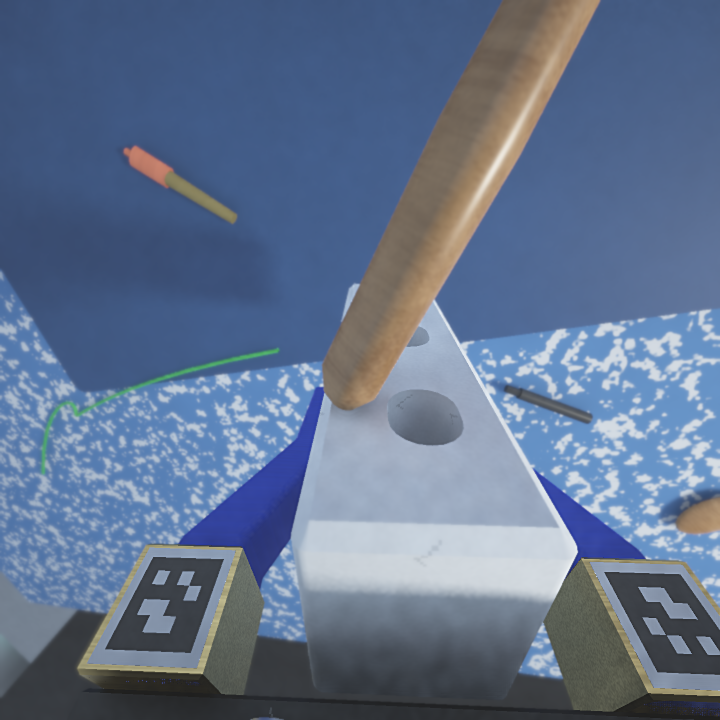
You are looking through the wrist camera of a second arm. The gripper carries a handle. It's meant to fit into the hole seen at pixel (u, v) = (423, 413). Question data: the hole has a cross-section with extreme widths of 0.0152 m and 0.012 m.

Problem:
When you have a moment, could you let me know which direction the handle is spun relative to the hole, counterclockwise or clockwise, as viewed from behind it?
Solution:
Counterclockwise
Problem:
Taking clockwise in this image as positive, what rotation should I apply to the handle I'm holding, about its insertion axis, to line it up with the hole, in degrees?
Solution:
+42°
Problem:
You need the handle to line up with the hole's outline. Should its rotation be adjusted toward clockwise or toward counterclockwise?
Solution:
It should be adjusted toward clockwise.
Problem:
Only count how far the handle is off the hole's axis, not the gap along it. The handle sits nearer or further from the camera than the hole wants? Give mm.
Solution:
Further, 1.7 mm.
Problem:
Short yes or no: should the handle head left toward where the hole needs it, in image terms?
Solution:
No
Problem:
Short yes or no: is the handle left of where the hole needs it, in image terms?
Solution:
Yes
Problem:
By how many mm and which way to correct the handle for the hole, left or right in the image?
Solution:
14.2 mm right
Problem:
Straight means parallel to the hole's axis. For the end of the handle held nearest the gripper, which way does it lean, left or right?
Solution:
right
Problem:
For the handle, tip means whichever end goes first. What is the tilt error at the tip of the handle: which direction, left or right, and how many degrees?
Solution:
Left, 25°
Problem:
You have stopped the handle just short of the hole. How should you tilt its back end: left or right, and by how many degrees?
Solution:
Left, 25°
